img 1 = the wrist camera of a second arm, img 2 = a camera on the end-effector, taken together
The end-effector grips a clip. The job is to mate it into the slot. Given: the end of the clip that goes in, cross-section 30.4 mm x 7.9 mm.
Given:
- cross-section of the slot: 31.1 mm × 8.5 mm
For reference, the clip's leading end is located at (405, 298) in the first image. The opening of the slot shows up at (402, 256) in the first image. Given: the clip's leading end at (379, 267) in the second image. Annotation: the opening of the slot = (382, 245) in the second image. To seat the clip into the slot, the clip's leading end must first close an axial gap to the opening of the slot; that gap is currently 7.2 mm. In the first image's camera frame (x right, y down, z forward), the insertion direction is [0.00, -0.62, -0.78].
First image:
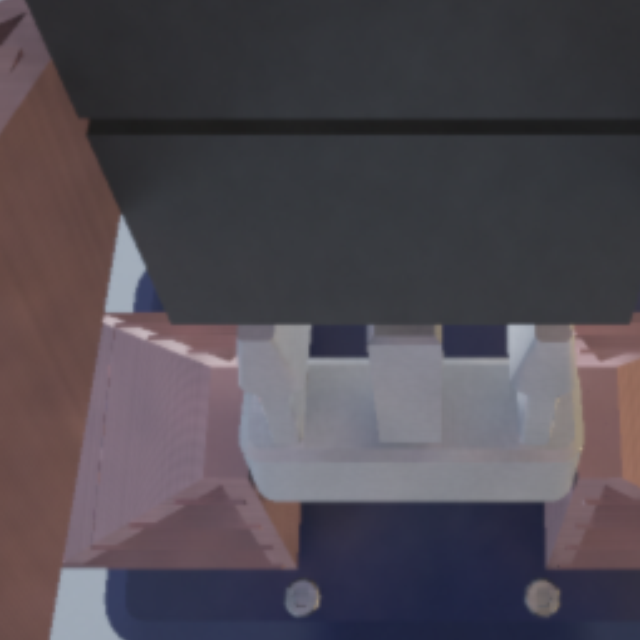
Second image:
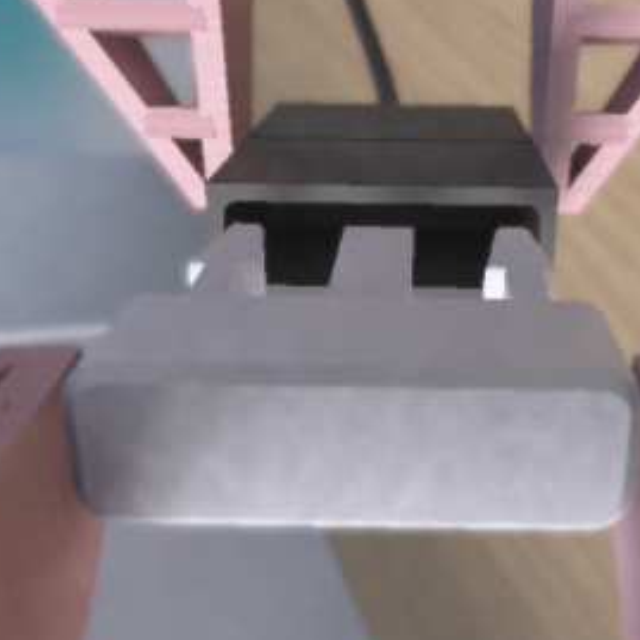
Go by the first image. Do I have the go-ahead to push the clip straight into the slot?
Yes. It's lined up and straight, so slide it straight in.
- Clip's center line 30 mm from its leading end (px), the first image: (413, 428)
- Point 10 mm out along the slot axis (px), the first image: (406, 314)
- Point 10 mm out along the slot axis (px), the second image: (378, 275)
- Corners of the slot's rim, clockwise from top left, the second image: (222, 200), (541, 205), (536, 289), (227, 285)
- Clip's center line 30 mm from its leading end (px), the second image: (360, 402)
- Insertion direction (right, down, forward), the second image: [0.00, -0.41, 0.91]
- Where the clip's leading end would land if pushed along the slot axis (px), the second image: (382, 246)
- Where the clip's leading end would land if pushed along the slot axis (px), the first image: (402, 255)
